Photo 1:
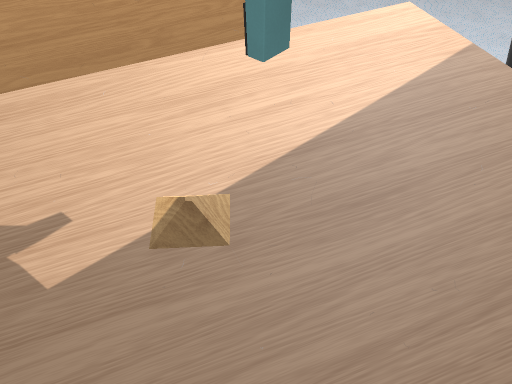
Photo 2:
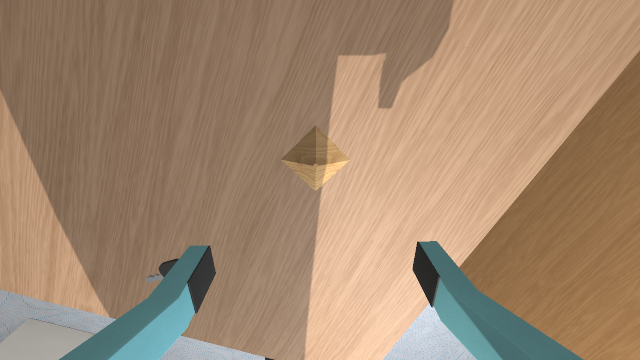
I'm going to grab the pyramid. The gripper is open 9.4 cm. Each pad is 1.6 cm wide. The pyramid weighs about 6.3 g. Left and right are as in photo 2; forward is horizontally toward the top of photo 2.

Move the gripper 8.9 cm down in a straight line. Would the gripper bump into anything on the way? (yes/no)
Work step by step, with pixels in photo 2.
Path of the gripper's tip: (314, 257) to (313, 181)
Height above the table: 11.7 cm to 2.8 cm
Nothing is in the way.
Answer: no
